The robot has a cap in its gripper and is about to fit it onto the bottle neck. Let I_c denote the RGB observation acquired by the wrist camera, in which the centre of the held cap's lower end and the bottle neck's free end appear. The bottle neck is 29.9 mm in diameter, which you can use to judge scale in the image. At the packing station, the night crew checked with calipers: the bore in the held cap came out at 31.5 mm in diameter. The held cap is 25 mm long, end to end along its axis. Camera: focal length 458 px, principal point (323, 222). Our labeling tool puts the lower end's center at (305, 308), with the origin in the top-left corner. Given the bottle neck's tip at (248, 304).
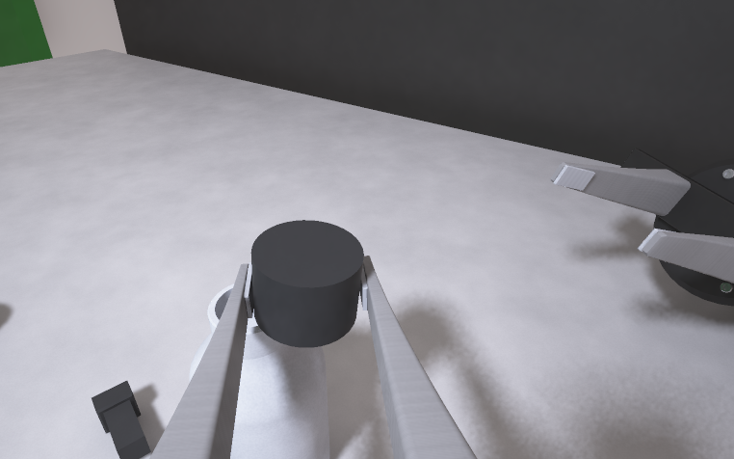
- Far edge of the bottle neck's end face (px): (247, 280)
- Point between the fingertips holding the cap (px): (306, 268)
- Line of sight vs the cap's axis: 46 degrees
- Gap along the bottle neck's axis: 5 mm
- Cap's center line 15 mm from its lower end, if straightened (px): (303, 274)
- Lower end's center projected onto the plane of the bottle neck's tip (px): (306, 319)
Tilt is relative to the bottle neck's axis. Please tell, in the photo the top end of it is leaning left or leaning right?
right
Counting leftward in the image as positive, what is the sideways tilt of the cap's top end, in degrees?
-5°
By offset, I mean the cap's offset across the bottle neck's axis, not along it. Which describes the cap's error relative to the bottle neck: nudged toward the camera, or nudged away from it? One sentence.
It's nudged toward the camera.
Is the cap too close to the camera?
Yes.
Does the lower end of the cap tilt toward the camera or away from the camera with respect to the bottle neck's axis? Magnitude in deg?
Away, 3 degrees
